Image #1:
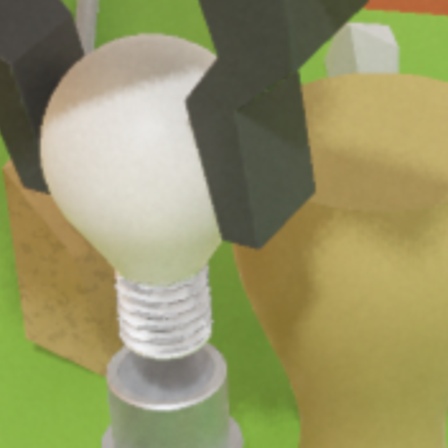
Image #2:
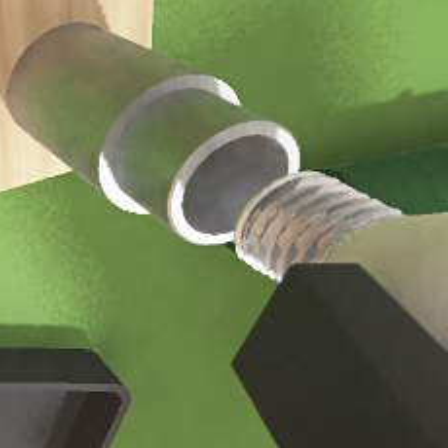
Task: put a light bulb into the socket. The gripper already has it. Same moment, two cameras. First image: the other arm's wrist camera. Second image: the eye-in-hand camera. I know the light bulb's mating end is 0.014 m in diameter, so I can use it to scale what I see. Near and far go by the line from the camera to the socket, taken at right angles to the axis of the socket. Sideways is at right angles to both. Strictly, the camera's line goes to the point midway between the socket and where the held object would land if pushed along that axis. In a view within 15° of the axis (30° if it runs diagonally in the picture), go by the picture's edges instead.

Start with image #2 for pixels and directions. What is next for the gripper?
Shift the light bulb 2 mm to the near side. Then guide it straight in.
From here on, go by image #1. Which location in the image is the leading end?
(166, 333)
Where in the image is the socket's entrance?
(166, 368)
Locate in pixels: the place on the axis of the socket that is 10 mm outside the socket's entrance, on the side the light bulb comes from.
(162, 316)
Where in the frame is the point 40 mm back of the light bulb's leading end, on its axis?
(148, 96)
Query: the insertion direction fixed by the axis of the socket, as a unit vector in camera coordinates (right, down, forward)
[0.03, 0.78, 0.62]
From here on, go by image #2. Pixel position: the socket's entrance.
(235, 187)
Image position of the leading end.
(283, 217)
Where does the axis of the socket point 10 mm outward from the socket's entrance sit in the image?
(287, 219)
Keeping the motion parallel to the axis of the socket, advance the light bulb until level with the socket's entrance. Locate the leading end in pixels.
(241, 192)
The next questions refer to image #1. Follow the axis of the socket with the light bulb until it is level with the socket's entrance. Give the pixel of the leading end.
(169, 375)
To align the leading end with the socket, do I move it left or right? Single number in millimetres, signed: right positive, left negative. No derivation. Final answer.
0
